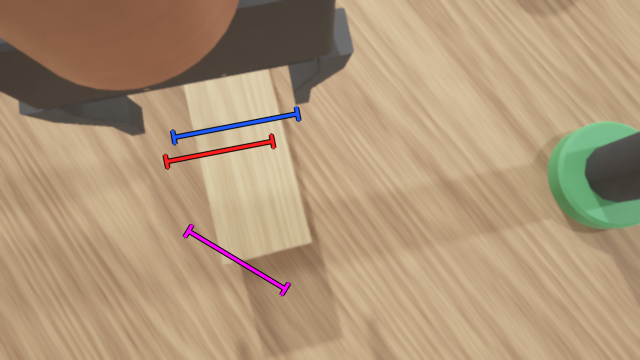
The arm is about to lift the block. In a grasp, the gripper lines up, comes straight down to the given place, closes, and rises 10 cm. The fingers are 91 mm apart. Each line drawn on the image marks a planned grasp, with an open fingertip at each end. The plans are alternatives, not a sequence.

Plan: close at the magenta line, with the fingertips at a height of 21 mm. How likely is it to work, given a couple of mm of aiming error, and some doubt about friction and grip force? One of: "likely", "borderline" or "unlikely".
unlikely

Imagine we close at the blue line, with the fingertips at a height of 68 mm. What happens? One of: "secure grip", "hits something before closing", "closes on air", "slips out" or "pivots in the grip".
closes on air
